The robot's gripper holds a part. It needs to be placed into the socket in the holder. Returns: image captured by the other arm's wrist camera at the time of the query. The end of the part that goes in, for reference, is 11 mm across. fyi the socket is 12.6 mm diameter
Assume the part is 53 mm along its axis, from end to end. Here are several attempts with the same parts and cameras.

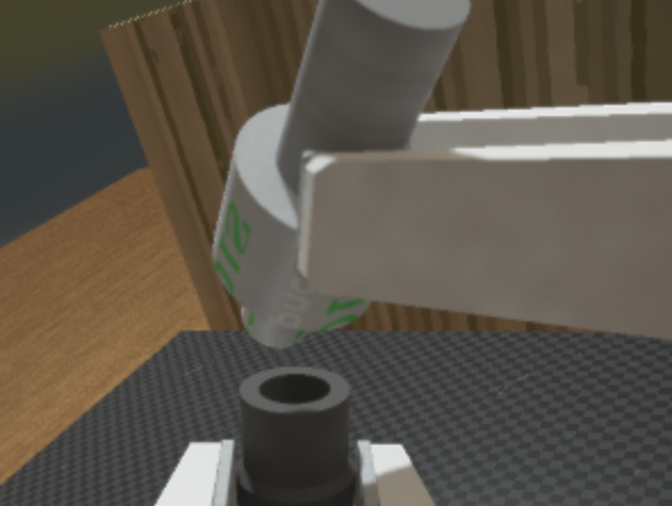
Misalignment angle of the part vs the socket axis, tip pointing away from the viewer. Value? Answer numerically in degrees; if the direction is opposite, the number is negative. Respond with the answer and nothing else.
+31.8

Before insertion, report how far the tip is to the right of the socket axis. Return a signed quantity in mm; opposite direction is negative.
-3

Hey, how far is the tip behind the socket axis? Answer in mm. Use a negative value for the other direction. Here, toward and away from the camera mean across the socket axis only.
-4

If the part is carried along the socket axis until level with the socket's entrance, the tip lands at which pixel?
(276, 397)

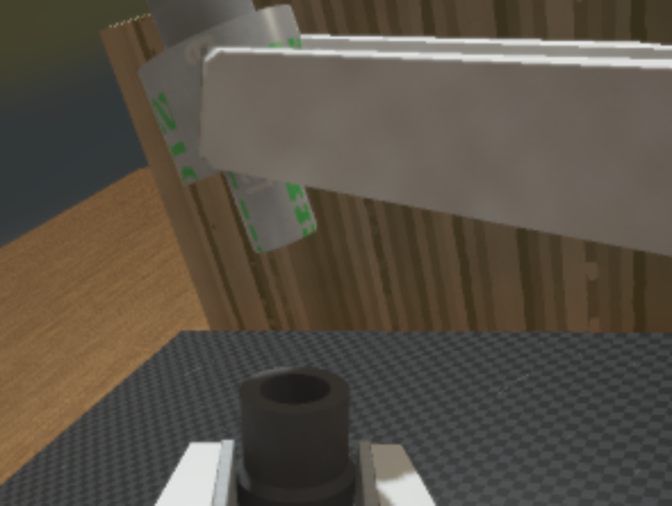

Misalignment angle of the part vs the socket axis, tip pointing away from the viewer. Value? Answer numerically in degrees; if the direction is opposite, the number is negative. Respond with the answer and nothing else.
-5.6

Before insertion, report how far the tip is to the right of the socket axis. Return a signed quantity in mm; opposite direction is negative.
-1

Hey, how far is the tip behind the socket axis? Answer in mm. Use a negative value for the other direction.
+5

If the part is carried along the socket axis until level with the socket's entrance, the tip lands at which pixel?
(288, 376)

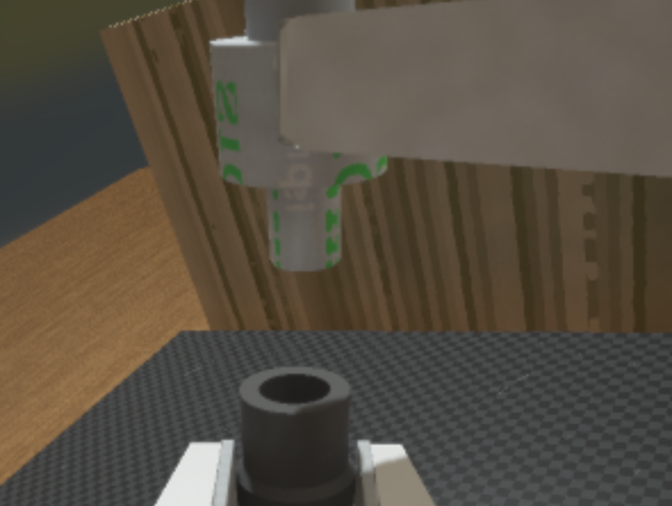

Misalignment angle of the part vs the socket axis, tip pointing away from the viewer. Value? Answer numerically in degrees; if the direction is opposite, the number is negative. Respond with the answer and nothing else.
+2.9

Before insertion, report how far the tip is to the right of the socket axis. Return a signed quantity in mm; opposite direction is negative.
+2

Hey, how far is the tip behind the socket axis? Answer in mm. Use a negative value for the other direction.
-1

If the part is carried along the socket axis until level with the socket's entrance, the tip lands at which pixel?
(305, 390)

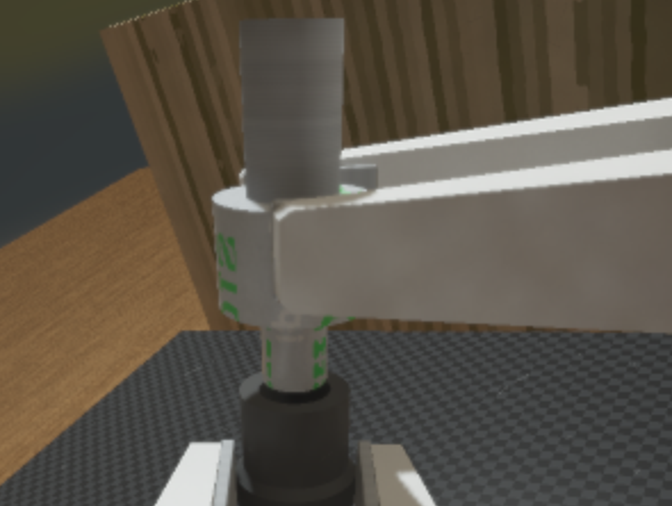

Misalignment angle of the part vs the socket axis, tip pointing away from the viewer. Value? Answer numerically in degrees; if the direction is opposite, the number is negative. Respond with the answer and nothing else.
0.0

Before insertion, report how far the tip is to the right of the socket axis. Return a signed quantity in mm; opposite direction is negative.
0

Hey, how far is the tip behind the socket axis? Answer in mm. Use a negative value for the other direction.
0

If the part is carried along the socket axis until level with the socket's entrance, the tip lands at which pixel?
(294, 388)

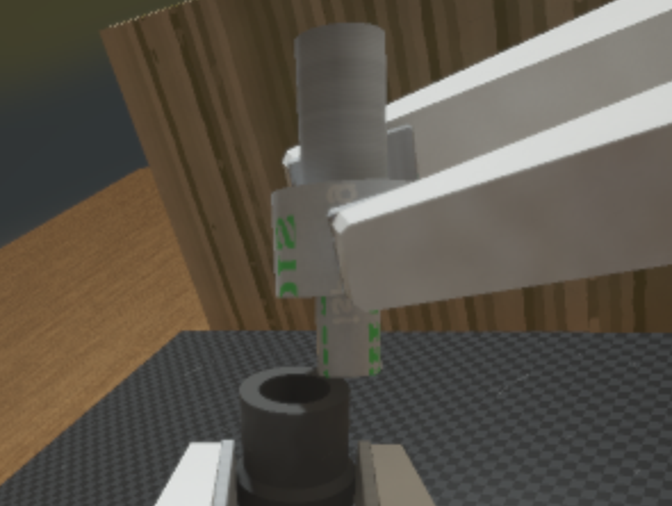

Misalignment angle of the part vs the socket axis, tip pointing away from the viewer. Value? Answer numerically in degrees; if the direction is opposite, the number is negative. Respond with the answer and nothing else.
-16.7

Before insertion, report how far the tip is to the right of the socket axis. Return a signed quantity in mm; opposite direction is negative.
+10

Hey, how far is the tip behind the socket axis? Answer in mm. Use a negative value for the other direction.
+3

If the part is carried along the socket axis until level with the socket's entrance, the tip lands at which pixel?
(349, 382)

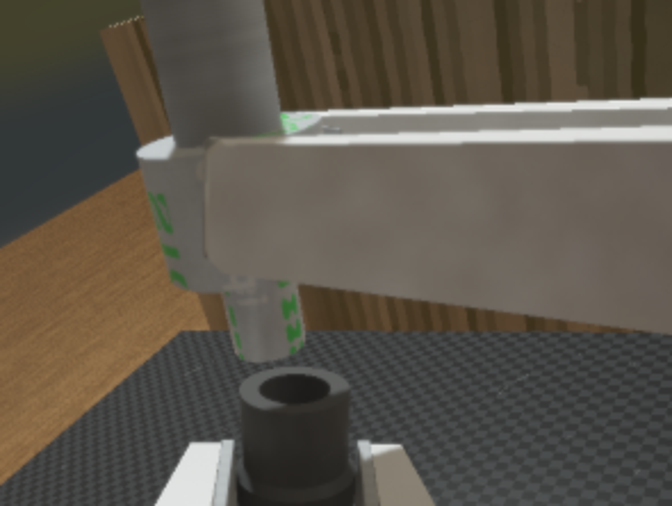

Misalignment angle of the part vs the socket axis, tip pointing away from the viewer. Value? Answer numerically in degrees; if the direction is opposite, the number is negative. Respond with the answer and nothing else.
+2.6

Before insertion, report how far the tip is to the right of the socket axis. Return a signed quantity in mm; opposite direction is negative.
-4

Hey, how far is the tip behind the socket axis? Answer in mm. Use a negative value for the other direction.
-11

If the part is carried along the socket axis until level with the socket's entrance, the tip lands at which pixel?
(272, 417)

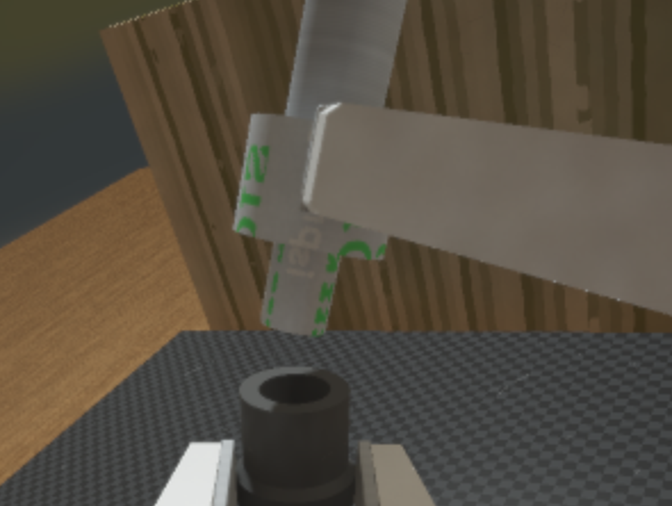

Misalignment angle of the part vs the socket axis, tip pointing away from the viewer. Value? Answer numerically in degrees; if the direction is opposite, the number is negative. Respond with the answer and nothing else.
-10.1

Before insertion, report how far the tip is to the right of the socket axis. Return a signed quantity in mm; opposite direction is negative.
0

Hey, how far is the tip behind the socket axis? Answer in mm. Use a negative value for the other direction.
0

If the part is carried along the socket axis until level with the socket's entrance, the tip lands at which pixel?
(292, 388)

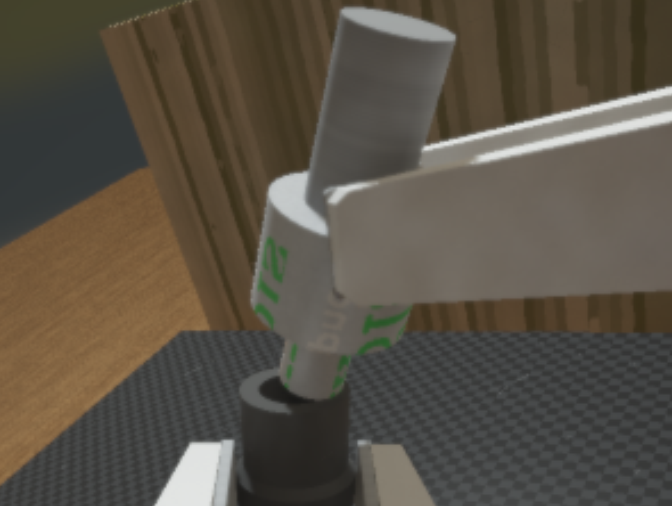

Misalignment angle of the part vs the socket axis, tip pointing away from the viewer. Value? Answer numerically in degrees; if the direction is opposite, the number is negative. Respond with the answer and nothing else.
+10.9

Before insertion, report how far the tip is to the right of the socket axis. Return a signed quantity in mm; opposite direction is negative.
+3

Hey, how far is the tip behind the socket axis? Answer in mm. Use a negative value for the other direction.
-3

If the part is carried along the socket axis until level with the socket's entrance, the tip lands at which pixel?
(310, 395)
